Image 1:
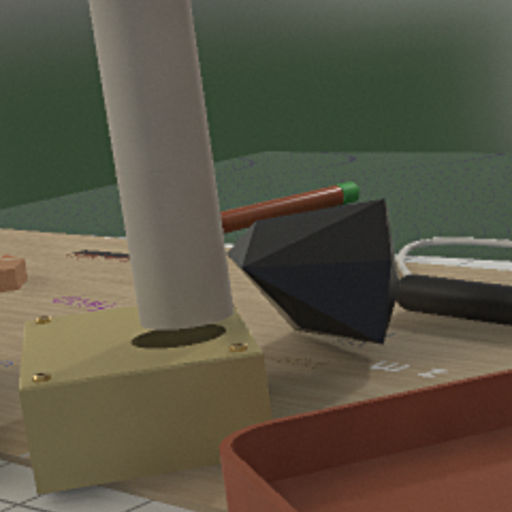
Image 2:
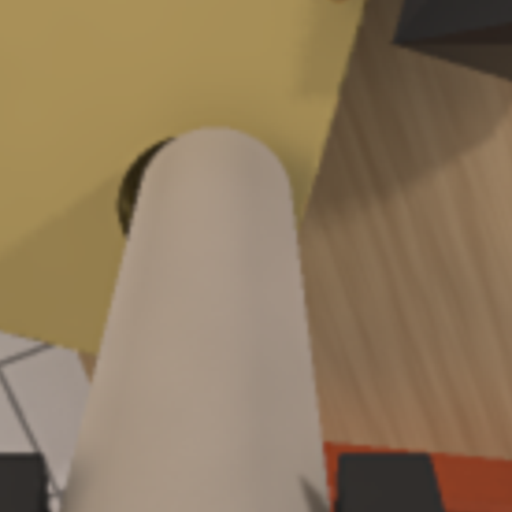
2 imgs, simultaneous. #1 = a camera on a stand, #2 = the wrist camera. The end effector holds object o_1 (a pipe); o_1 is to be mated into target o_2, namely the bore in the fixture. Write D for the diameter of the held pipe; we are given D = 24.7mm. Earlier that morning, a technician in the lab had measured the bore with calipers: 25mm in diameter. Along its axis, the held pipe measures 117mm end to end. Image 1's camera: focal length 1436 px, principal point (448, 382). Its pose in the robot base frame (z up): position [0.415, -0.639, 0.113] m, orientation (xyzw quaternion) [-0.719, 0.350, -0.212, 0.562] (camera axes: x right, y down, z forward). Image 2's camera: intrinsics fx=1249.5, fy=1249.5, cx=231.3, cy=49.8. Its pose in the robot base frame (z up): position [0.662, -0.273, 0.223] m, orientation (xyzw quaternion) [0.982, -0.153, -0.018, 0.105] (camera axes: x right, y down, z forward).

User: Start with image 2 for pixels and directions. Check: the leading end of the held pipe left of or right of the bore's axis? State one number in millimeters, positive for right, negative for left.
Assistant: 4
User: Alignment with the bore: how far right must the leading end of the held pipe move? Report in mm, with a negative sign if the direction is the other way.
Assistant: -4
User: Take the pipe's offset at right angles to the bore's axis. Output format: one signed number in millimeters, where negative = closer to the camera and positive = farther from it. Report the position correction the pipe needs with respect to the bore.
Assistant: 3
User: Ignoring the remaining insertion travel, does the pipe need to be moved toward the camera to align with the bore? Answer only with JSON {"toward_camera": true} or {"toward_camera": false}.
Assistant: {"toward_camera": false}
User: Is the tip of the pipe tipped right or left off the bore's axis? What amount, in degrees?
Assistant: 0 degrees
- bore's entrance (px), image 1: (178, 335)
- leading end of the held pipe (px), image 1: (187, 317)
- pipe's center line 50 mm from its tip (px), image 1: (158, 127)
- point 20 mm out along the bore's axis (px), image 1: (167, 261)
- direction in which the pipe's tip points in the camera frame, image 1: [0.10, 0.96, 0.28]
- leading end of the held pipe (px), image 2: (215, 200)
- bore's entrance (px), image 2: (192, 207)
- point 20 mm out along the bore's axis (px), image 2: (188, 252)
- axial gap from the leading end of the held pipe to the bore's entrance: 4 mm
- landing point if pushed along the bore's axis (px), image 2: (215, 193)
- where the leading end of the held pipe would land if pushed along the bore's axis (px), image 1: (189, 331)
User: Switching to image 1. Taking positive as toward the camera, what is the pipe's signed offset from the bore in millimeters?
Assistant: -4 mm
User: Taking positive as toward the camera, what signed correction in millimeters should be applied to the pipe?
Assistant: +4 mm
